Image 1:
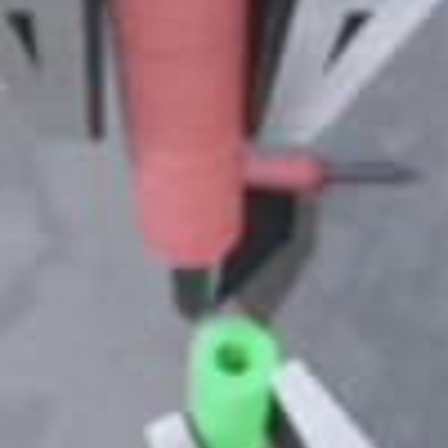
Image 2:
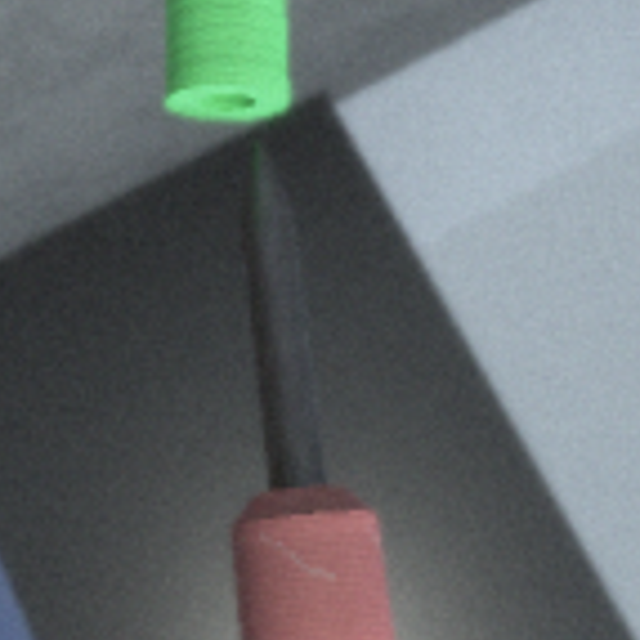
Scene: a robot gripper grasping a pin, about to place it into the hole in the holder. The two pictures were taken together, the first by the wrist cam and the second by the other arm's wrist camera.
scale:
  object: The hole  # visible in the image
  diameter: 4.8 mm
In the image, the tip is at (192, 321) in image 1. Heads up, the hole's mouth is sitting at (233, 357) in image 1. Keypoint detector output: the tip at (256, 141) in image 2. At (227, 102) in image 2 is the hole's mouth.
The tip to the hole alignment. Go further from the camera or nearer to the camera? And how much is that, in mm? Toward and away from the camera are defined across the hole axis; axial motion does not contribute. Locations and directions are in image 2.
nearer, 5.7 mm
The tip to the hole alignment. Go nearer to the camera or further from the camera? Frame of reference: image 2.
nearer
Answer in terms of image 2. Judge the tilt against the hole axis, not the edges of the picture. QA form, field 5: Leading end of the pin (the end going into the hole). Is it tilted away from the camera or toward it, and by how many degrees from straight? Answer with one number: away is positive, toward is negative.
3.4°
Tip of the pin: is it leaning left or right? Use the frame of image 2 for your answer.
Left.
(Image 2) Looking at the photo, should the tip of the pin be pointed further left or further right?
It should be pointed further right.
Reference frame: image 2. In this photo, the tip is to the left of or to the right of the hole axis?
right
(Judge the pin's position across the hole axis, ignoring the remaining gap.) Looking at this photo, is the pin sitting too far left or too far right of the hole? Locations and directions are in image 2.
It's sitting too far right.
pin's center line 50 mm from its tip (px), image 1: (182, 120)
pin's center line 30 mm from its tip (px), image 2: (303, 528)
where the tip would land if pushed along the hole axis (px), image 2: (255, 121)
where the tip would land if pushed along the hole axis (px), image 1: (192, 327)
